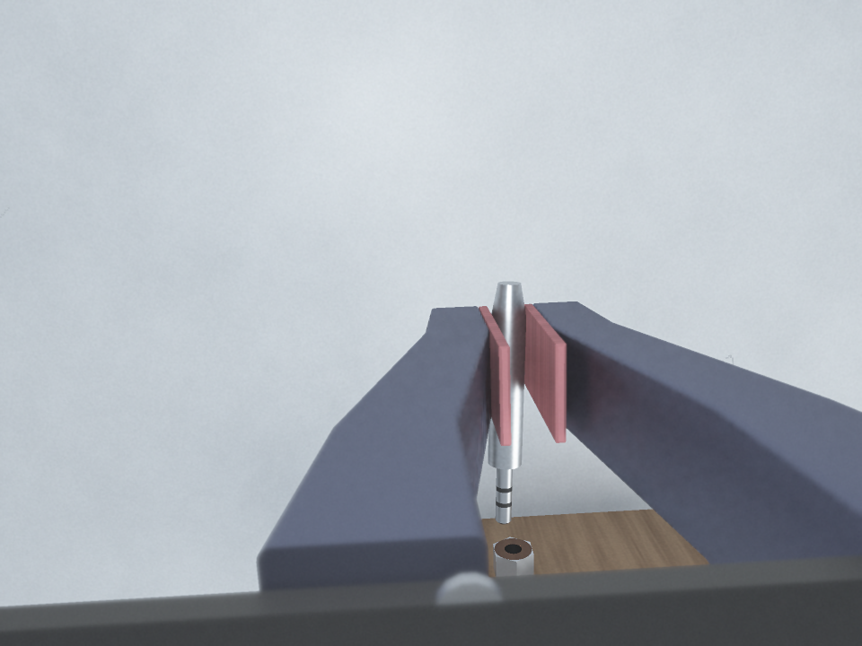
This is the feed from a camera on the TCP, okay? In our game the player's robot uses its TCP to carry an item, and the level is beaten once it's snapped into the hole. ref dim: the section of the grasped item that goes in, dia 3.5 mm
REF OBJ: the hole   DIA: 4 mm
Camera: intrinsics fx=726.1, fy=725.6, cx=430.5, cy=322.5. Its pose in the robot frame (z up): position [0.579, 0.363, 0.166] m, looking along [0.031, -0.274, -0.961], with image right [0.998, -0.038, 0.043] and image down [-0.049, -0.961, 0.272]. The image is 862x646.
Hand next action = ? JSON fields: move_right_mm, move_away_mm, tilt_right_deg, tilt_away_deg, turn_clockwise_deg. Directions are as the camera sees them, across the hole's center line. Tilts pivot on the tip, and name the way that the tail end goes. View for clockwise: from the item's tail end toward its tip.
{"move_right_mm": 2.1, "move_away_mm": 4.1, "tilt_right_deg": -2, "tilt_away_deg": -3, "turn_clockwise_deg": 0}
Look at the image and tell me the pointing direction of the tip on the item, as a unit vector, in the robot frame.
[-0.04, -1.00, 0.05]
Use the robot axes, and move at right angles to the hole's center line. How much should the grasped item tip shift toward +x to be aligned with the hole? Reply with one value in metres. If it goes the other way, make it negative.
0.0027
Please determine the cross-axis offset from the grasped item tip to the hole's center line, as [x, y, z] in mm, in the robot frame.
[2.7, 0.0, -3.8]
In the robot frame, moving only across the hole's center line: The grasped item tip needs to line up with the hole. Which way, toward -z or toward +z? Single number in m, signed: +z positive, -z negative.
-0.0038
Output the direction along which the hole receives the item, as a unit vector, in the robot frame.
[0.00, -1.00, 0.00]
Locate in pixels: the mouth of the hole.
[513, 549]
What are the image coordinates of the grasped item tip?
[503, 521]
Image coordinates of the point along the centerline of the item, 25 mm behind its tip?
[506, 414]
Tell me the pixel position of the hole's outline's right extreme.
[521, 549]
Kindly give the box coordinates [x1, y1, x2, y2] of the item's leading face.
[497, 519, 508, 524]
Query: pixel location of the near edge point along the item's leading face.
[503, 524]
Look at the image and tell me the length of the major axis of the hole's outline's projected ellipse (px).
17
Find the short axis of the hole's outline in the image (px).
10
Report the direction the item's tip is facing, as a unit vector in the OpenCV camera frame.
[0.00, 0.98, 0.22]
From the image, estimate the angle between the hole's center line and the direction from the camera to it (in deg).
57
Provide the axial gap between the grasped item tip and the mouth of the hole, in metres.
0.0095
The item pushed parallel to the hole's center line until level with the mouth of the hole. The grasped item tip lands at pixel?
[503, 559]
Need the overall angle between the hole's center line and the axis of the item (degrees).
4
